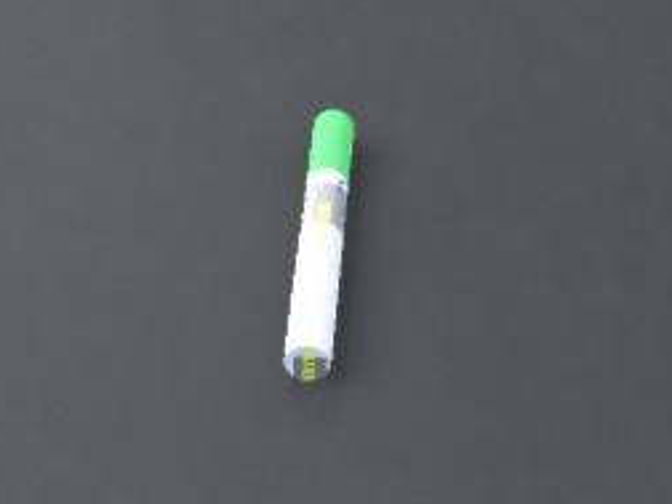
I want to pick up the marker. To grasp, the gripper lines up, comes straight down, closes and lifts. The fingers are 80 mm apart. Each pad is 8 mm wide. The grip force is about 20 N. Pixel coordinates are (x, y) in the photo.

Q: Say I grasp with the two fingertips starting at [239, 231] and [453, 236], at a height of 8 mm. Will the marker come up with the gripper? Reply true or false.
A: true
